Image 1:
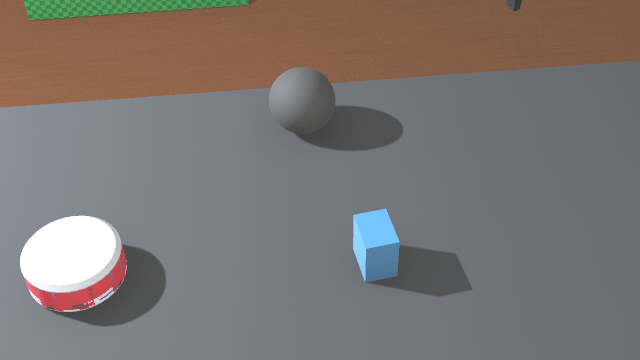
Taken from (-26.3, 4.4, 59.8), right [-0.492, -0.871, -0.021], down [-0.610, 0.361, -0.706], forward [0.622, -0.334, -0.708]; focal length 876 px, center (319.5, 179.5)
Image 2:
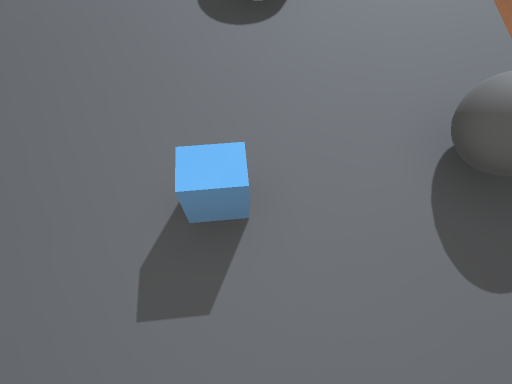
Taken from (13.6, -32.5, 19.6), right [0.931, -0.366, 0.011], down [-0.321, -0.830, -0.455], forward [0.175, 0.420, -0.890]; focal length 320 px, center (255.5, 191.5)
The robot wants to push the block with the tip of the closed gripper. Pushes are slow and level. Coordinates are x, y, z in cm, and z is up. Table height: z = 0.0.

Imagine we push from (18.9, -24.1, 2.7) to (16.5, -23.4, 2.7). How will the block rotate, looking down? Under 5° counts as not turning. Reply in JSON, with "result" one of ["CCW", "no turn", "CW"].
{"result": "no turn"}
